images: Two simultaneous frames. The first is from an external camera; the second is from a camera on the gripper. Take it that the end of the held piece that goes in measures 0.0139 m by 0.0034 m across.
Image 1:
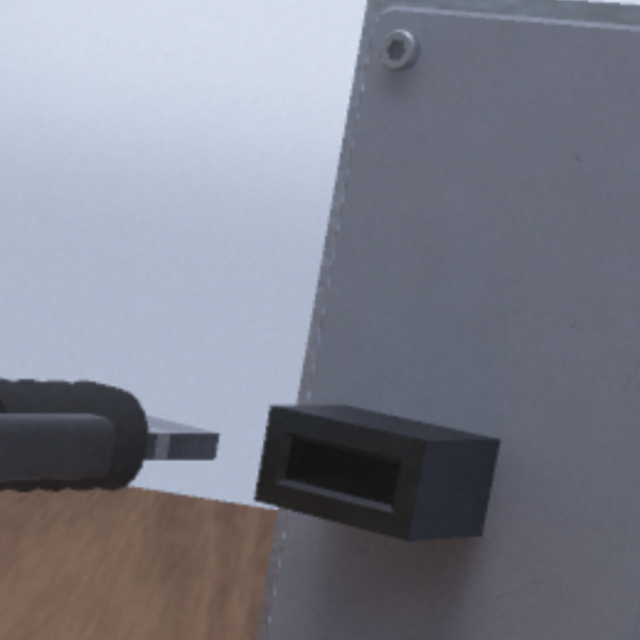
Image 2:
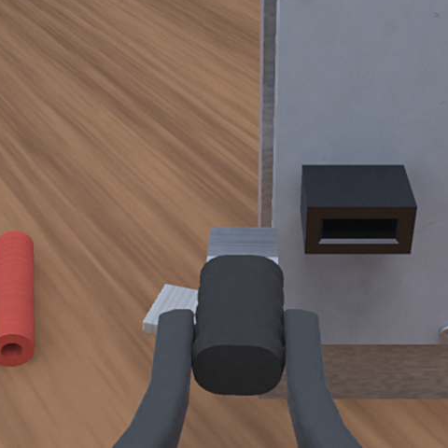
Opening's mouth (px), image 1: x=337, y=471
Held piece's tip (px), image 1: x=177, y=435
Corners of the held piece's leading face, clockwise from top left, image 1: x=140, y=413, x=220, y=433, x=215, y=458, x=136, y=438
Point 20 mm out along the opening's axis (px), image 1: x=240, y=474
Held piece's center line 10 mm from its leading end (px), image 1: x=127, y=435
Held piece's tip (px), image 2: x=244, y=233
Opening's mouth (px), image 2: x=359, y=231
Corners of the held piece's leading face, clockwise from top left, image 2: x=212, y=226, x=275, y=227, x=275, y=240, x=212, y=239
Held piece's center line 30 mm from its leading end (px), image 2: x=239, y=331
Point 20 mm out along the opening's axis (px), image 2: x=372, y=292
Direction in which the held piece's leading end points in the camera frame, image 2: [0.03, -0.55, 0.84]
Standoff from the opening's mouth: 0.3 mm
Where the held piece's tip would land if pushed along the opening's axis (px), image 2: x=244, y=232
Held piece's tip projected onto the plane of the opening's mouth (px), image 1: x=179, y=435

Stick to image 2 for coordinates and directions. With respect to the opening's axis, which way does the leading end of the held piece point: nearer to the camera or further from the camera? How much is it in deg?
0°

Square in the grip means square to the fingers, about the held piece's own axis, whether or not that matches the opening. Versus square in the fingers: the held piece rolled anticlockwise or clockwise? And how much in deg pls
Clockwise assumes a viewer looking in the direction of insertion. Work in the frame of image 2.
0°

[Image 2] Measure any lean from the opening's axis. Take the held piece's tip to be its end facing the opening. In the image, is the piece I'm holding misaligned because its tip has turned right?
Yes

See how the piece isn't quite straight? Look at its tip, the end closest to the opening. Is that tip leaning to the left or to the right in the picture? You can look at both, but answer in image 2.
Right

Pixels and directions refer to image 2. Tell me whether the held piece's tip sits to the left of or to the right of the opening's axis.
Left

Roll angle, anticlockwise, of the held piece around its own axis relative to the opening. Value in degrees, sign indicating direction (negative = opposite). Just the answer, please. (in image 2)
0

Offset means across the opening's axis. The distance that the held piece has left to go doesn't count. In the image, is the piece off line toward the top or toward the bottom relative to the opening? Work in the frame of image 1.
Toward the top
